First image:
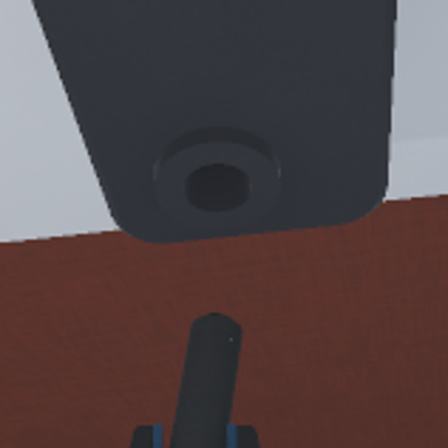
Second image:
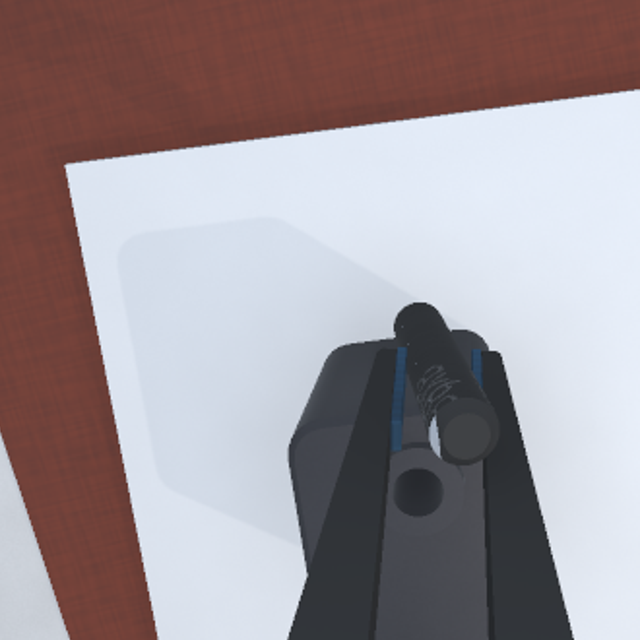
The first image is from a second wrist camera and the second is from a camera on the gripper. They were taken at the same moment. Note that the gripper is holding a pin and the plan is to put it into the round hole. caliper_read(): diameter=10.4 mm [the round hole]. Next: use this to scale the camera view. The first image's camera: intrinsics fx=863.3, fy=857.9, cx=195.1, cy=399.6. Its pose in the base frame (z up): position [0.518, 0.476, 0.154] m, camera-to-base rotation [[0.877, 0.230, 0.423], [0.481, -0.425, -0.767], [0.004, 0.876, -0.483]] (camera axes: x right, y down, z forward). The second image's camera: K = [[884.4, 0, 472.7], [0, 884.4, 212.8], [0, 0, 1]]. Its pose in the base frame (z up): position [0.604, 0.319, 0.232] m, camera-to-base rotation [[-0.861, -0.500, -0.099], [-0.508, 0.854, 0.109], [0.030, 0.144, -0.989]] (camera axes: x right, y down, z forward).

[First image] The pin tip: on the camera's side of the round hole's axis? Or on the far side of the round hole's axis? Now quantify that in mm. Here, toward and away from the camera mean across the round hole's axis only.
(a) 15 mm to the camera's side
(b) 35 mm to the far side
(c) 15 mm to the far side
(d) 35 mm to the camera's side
b
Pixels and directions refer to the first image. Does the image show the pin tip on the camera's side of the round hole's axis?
no
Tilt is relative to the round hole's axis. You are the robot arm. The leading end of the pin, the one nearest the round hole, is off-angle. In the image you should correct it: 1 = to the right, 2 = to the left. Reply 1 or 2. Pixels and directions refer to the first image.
2
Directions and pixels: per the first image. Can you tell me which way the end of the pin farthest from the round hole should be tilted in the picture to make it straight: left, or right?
Right
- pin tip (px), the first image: (217, 323)
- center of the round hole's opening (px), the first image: (217, 188)
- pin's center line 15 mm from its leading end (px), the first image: (206, 392)
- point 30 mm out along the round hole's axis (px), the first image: (221, 359)
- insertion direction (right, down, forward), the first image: [0.00, -0.88, 0.48]
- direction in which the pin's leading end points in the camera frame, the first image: [0.14, -0.87, 0.48]
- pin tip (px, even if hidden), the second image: (417, 324)
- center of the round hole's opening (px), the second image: (418, 492)
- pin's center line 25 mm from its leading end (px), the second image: (435, 364)
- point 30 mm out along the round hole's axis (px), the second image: (412, 574)
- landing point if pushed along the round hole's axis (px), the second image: (417, 323)
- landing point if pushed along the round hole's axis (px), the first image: (217, 320)
